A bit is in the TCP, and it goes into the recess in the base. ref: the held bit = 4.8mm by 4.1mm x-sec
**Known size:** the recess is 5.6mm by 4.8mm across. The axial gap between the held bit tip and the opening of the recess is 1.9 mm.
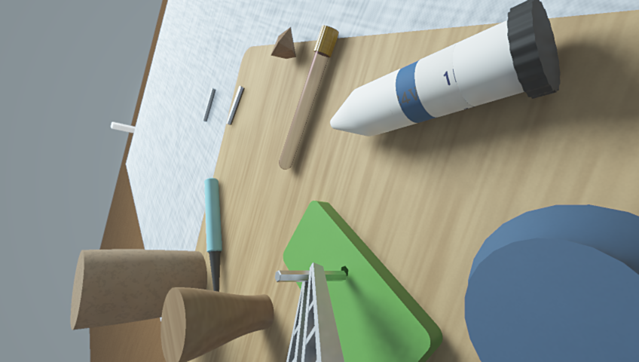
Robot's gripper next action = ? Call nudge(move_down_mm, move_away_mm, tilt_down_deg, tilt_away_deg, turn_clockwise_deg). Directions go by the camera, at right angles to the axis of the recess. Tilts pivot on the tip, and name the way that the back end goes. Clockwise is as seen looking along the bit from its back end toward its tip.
nudge(-2.0, 0.9, 3, -4, 1)
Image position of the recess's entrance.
(344, 271)
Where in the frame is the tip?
(343, 275)
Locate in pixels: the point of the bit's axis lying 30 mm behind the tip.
(289, 276)
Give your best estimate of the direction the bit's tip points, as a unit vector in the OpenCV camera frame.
[0.79, 0.17, 0.59]
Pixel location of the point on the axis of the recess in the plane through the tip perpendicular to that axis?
(341, 271)
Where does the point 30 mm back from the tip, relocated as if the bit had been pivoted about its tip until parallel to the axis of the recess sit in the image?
(291, 280)
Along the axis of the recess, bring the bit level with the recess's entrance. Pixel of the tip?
(346, 275)
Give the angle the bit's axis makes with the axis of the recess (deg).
4.9 degrees
